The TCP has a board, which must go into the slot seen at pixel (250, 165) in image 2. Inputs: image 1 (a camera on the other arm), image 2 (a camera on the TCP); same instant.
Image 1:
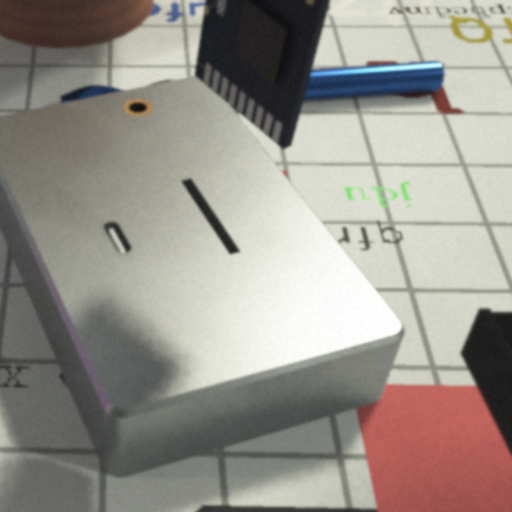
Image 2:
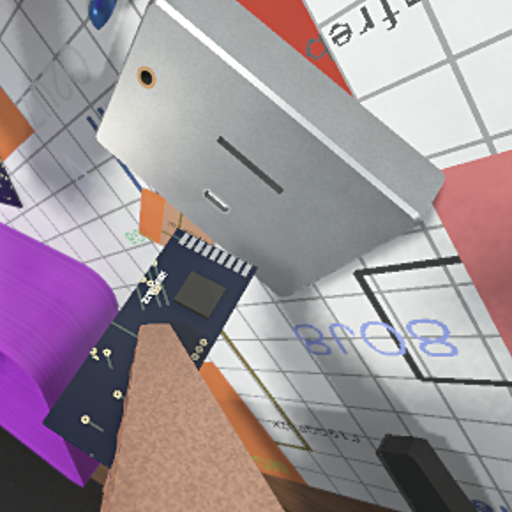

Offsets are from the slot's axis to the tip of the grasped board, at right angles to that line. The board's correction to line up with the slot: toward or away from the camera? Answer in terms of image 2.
Toward

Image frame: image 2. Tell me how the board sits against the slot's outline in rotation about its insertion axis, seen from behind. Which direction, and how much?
Counterclockwise, 16 degrees

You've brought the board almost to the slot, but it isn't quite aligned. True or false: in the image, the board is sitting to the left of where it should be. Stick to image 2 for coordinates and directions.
False

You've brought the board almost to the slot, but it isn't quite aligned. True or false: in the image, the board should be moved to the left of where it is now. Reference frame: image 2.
True

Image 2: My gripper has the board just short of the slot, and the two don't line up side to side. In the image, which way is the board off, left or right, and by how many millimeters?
Right, 6.8 mm

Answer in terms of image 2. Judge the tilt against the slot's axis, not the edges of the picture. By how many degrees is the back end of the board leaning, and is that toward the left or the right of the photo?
5°, toward the right.
